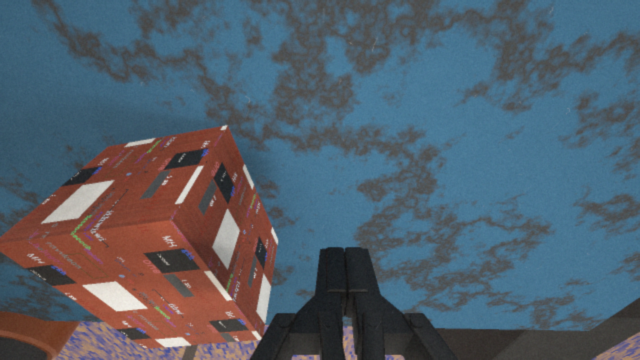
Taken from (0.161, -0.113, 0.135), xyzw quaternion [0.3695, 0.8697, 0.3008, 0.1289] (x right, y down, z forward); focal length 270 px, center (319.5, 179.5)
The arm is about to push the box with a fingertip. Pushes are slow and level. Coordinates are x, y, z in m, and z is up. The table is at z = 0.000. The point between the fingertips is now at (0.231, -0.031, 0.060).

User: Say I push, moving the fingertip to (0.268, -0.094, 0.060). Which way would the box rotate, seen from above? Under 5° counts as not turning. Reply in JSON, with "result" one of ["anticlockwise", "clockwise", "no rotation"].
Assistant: {"result": "anticlockwise"}
